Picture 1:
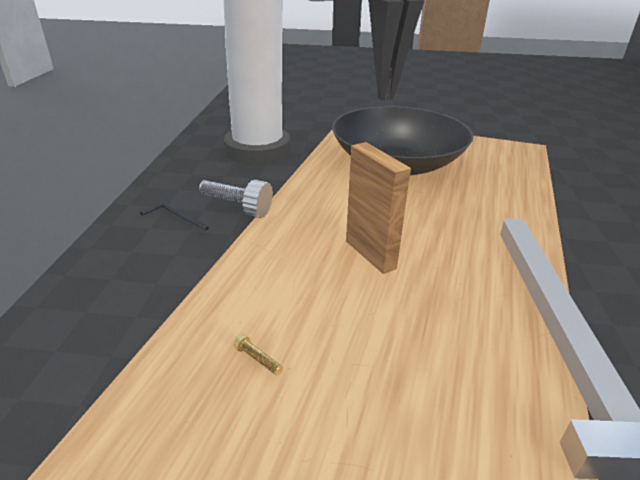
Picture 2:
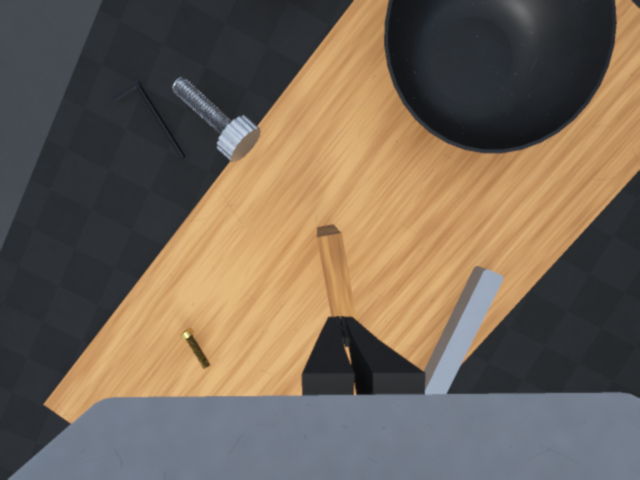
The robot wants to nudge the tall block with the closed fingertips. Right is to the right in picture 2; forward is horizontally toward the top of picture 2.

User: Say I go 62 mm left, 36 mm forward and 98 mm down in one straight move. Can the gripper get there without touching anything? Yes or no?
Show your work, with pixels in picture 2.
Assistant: Path of the gripper's tip: (339, 319) to (252, 228)
Height above the table: 151 mm to 54 mm
Nothing is in the way.
Answer: Yes
